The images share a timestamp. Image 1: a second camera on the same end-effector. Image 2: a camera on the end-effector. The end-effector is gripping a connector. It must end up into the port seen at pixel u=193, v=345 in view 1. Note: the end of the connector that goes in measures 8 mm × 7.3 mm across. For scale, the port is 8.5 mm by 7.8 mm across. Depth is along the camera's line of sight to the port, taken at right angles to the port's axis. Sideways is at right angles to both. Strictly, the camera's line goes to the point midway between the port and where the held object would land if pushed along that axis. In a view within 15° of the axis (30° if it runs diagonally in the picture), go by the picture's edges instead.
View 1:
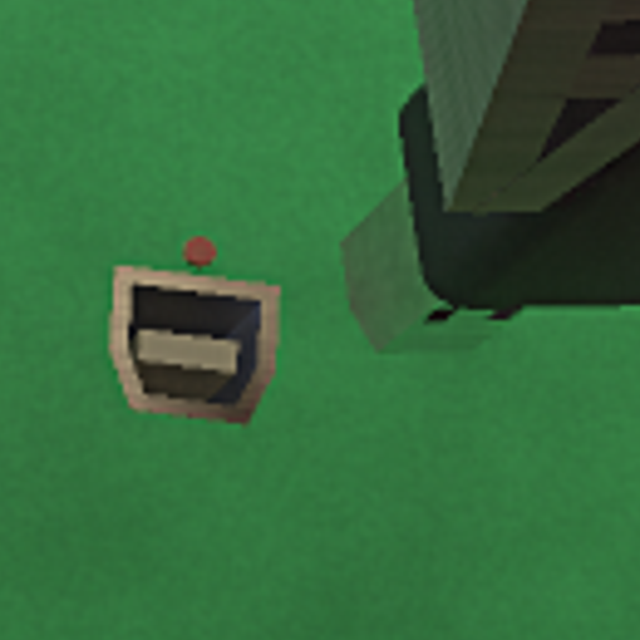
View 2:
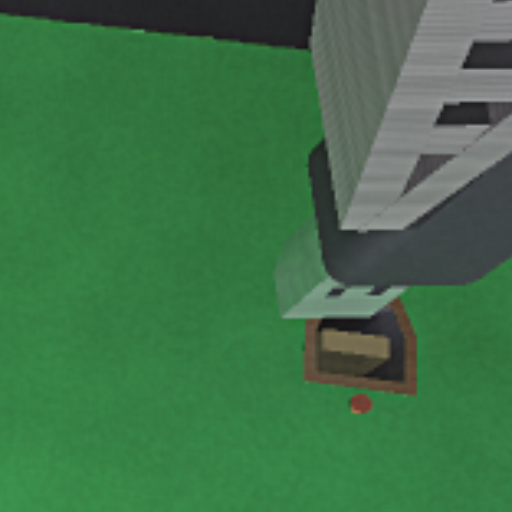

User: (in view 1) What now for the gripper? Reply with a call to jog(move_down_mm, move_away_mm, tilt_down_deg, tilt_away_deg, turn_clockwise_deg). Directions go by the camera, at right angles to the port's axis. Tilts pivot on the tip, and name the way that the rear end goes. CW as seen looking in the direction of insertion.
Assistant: jog(-7.2, -5.6, 0, 0, 10)
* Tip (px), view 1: (413, 297)
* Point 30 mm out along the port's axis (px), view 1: (423, 101)
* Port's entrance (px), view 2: (360, 340)
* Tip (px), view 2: (318, 280)
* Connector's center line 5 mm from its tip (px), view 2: (347, 255)
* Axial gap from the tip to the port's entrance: 10 mm
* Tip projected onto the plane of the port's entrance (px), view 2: (265, 327)
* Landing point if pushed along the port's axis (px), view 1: (334, 366)
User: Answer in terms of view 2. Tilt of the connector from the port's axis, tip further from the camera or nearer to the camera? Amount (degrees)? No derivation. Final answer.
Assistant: 0 deg
